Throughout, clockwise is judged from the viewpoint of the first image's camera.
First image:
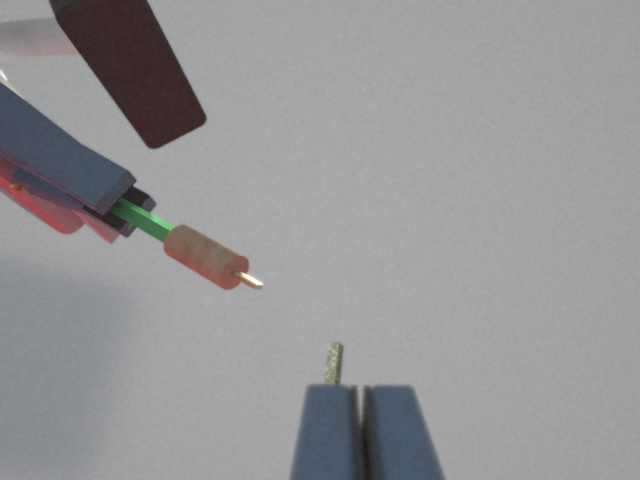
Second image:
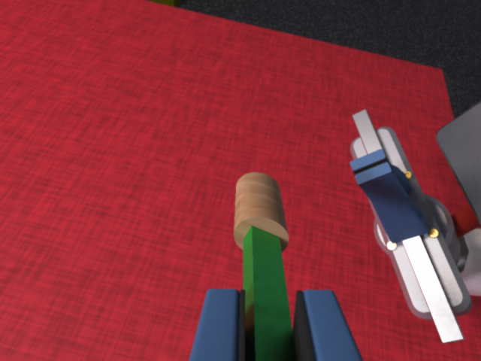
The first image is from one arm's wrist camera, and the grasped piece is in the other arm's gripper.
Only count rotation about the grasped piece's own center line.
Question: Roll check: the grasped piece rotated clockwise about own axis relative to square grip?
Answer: no
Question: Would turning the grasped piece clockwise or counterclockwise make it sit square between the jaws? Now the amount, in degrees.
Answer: 26° clockwise
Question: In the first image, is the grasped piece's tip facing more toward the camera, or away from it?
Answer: toward
